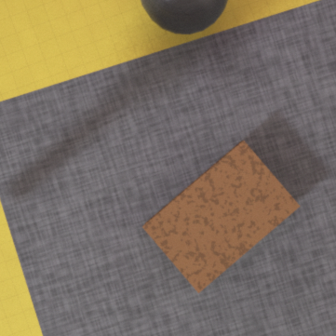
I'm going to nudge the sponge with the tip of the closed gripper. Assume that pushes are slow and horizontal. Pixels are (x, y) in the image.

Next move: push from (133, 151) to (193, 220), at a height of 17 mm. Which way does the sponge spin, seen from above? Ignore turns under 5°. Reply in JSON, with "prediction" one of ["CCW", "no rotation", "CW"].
{"prediction": "CCW"}
